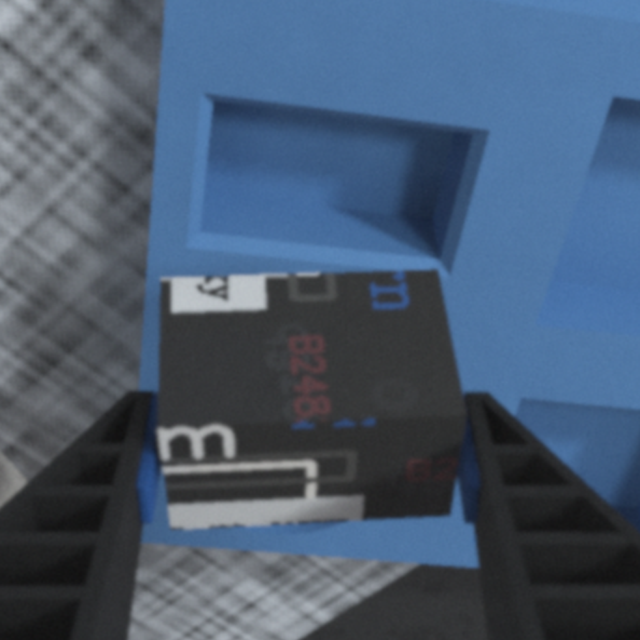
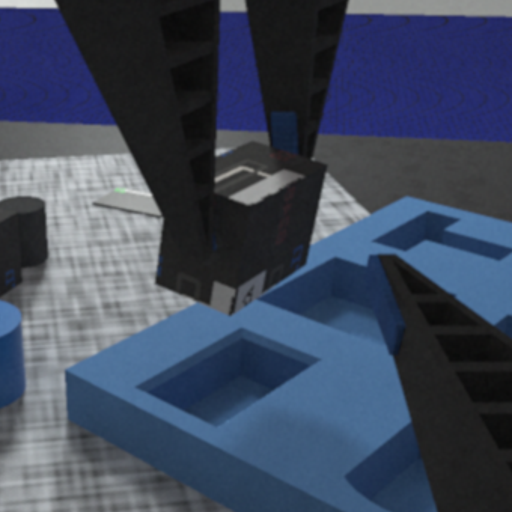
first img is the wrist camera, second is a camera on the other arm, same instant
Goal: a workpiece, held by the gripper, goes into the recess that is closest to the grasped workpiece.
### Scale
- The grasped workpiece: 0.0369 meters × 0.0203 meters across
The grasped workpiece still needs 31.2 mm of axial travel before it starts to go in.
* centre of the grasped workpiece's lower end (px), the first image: [300, 328]
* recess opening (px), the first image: [333, 190]
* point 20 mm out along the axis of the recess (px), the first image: [339, 263]
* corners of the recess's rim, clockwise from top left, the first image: [212, 106], [474, 139], [441, 265], [199, 238]
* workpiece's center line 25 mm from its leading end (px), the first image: [312, 467]
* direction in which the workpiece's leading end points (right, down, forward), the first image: [-0.08, -0.77, 0.64]
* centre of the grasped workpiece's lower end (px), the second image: [233, 274]
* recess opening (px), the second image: [230, 372]
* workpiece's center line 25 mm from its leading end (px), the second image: [250, 175]
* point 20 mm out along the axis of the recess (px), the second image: [233, 303]
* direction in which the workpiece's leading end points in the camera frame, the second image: [-0.11, 0.87, 0.48]
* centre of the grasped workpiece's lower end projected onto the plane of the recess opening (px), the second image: [229, 386]
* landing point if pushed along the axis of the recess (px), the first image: [295, 208]

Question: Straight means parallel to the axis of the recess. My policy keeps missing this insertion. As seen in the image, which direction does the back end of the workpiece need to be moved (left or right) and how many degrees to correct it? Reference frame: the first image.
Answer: Left, 1.7 degrees

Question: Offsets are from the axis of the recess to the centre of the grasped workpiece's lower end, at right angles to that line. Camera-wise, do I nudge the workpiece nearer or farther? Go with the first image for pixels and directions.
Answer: nearer

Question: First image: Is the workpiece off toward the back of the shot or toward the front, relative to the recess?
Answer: Toward the back

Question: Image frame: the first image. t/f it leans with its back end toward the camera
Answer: false

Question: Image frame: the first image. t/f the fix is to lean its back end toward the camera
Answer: true

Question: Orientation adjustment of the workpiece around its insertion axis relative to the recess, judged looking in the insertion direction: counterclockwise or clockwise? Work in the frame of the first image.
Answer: clockwise

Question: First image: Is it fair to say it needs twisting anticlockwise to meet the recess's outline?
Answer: No
